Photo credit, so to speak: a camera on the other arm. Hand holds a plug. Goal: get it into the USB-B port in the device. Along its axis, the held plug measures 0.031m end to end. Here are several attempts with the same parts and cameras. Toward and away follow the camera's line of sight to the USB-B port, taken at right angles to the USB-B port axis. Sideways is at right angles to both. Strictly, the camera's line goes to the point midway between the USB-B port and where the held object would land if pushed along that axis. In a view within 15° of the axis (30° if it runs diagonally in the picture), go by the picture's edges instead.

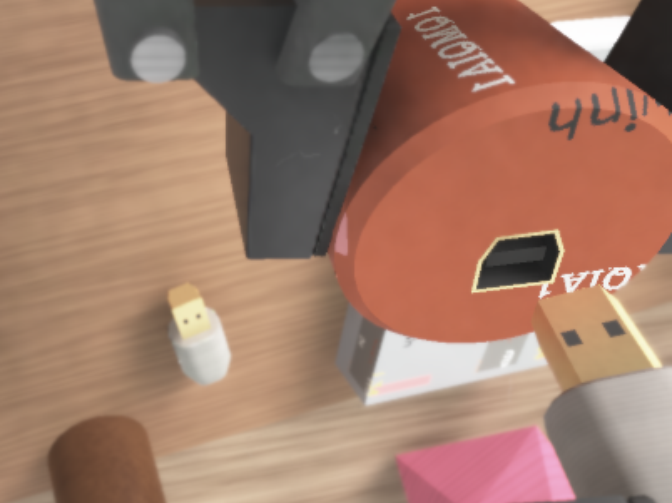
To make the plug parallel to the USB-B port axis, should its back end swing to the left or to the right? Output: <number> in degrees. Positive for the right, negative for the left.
5
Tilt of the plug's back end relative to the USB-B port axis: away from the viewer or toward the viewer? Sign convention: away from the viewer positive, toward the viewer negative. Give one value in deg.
-6
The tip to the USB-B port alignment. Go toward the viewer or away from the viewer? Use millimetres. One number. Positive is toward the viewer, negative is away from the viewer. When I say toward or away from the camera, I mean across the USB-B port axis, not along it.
1.7

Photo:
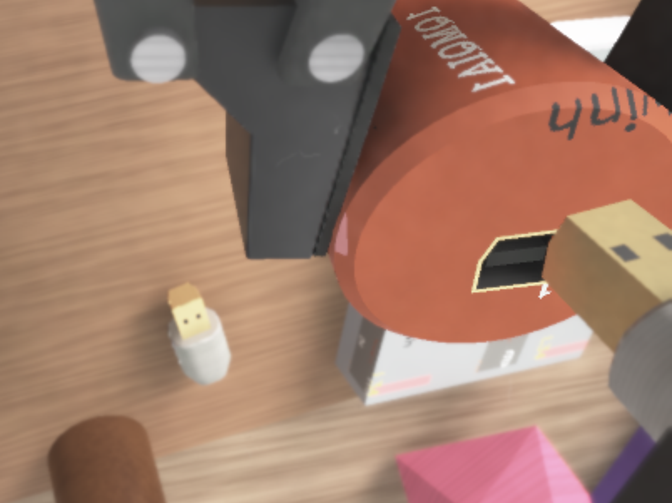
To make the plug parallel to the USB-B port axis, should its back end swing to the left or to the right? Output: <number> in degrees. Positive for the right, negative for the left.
-6
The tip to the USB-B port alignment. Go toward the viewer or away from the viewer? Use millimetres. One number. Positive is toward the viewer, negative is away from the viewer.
-9.9

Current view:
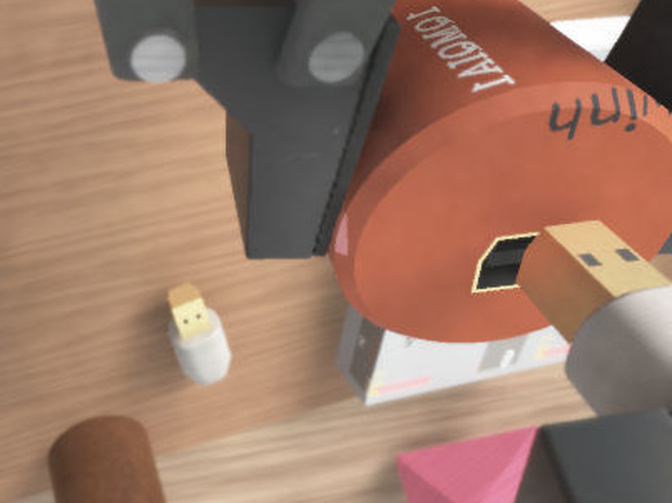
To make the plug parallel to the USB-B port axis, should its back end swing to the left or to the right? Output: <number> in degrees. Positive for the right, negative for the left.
-5
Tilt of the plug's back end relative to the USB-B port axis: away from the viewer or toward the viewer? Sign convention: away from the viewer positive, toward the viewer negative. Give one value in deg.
0
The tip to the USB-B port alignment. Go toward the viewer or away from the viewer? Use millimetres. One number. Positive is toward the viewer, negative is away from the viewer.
-3.1

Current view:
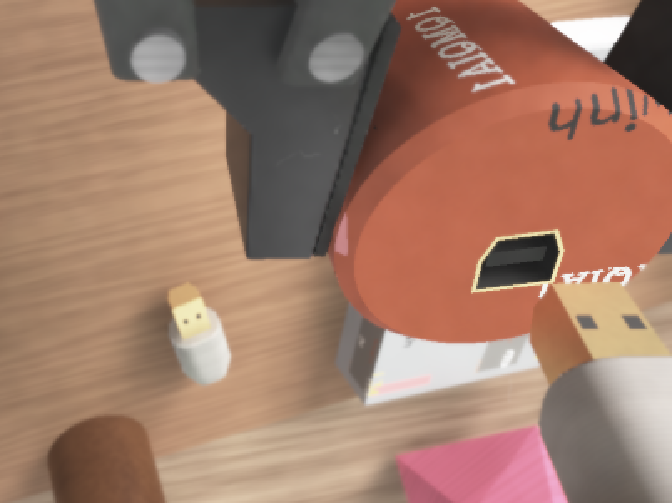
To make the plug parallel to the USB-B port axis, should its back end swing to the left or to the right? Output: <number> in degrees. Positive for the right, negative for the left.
5
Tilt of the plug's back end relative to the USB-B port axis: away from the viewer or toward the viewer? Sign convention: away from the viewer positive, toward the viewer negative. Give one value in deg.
-12
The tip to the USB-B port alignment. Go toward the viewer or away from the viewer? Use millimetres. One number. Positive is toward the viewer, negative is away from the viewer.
-2.9

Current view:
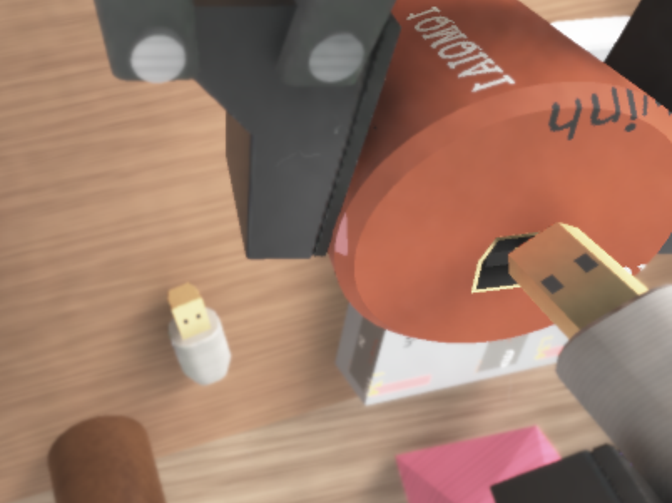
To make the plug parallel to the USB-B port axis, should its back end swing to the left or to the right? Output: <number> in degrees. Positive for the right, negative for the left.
-7
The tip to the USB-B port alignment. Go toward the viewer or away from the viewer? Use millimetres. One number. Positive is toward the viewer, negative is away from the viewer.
-2.8

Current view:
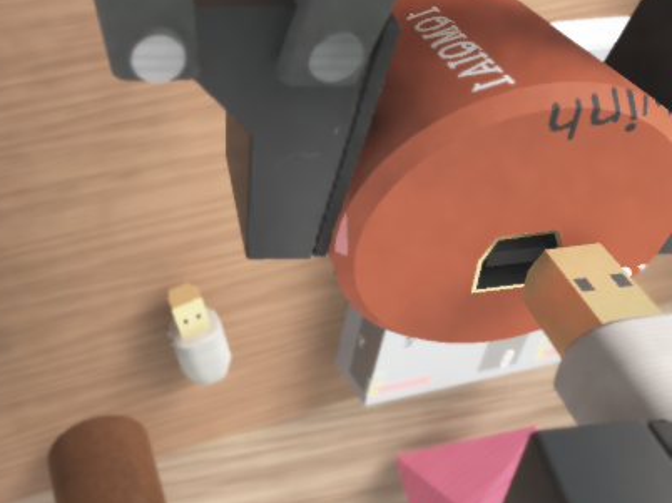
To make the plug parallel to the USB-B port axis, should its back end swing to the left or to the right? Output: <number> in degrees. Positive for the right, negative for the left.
0
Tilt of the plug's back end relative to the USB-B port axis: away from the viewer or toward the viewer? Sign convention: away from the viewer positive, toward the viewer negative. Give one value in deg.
0

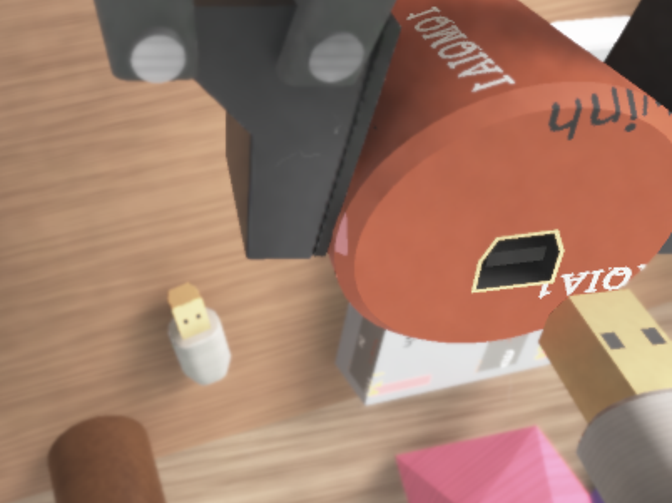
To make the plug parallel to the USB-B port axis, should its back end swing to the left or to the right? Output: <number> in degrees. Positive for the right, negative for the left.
2
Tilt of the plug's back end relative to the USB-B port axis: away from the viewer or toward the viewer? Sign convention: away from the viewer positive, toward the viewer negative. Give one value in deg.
3

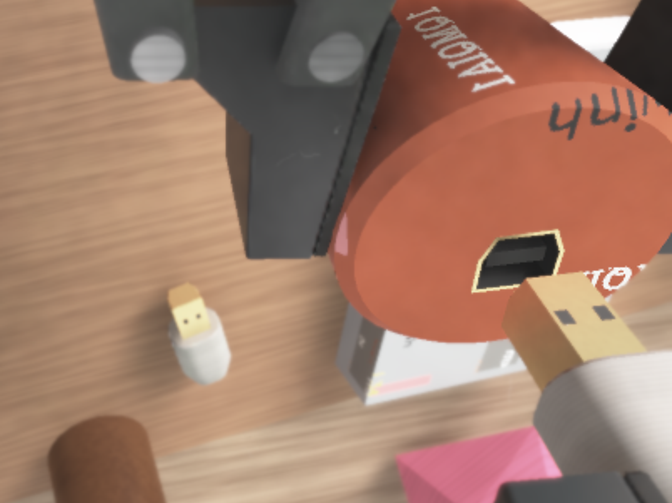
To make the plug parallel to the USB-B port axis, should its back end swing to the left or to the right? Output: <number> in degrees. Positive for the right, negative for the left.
0
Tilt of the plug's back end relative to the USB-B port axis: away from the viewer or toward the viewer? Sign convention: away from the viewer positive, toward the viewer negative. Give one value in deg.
0
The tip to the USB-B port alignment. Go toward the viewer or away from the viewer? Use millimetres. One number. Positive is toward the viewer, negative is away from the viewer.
0.0
